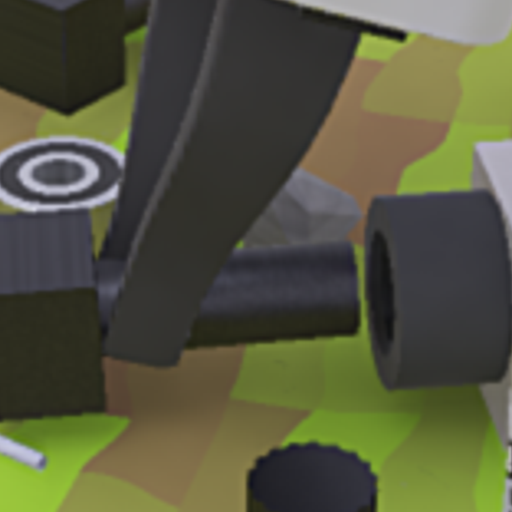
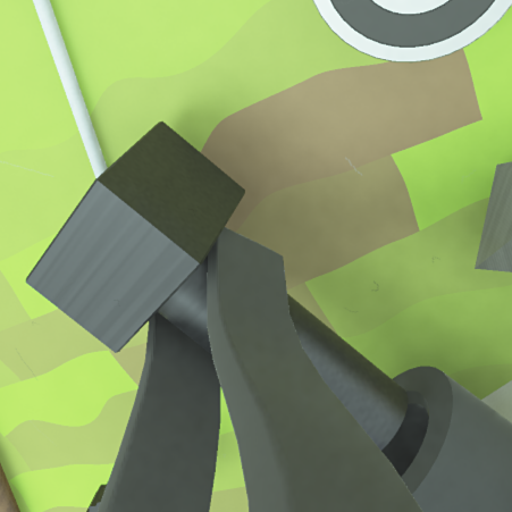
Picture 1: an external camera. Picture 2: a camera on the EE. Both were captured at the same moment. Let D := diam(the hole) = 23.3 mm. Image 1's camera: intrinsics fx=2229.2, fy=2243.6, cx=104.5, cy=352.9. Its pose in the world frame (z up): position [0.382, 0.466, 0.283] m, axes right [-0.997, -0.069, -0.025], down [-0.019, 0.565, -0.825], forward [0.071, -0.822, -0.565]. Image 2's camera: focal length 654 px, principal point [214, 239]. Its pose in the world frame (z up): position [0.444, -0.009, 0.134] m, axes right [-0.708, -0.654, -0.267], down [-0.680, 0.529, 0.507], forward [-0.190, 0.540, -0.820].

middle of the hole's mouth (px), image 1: [381, 293]
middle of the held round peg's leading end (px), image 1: [353, 287]
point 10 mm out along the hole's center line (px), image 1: [334, 296]
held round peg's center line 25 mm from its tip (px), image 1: [235, 297]
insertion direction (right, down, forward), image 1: [1.00, -0.07, 0.06]
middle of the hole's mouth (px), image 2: [385, 443]
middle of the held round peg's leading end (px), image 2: [374, 424]
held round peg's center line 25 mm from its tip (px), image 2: [287, 354]
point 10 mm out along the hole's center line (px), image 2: [350, 418]
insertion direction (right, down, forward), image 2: [0.80, 0.59, 0.10]
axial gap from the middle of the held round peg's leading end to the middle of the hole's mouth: 6 mm
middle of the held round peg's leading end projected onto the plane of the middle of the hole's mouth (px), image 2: [393, 438]
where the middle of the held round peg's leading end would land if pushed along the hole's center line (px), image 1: [379, 285]
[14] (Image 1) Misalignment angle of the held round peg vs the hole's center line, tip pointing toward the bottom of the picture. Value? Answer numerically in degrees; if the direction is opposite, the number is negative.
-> -1
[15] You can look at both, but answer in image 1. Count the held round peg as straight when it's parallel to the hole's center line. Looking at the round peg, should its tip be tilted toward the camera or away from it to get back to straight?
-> away
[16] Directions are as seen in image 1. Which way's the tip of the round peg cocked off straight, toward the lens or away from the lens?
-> Toward
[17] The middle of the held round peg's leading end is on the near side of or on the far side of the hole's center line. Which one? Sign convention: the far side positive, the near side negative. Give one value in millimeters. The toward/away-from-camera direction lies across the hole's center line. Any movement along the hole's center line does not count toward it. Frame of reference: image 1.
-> 2
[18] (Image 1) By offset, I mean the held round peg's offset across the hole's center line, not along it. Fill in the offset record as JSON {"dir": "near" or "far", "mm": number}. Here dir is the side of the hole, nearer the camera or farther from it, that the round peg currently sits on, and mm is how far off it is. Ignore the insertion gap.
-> {"dir": "far", "mm": 2}
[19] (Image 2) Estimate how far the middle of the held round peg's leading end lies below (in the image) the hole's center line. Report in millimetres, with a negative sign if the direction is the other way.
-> -2
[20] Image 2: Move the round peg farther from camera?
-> Yes
